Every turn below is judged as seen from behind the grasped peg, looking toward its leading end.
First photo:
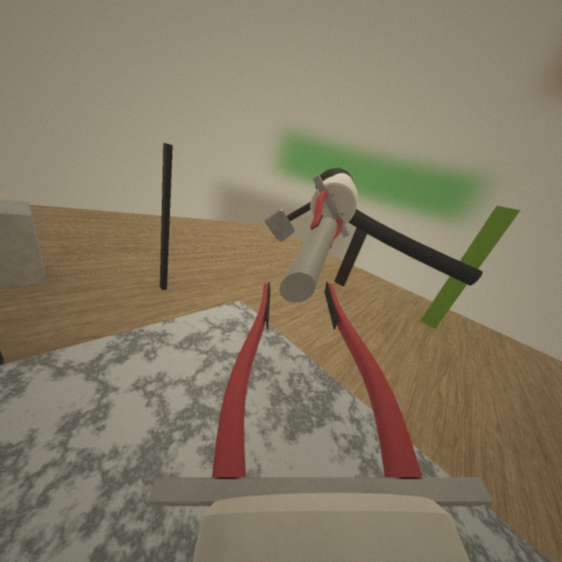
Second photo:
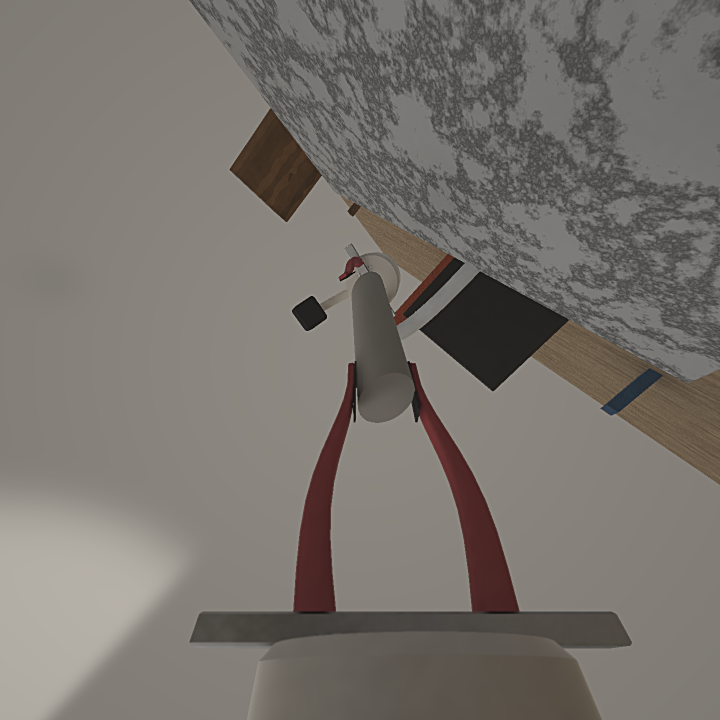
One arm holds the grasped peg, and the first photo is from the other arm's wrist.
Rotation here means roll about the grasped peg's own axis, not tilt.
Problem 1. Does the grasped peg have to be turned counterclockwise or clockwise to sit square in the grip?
counterclockwise
